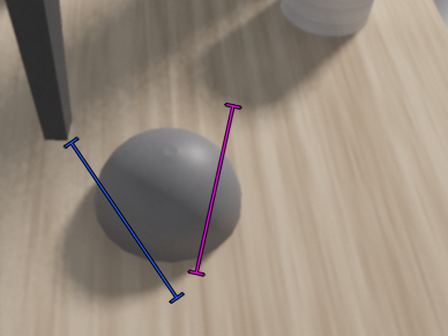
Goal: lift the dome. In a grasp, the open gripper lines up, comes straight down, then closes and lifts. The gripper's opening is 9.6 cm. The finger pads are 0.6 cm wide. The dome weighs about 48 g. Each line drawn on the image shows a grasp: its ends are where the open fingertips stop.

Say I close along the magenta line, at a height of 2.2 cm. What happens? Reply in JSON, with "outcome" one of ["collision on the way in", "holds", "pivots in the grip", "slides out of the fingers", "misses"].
{"outcome": "slides out of the fingers"}
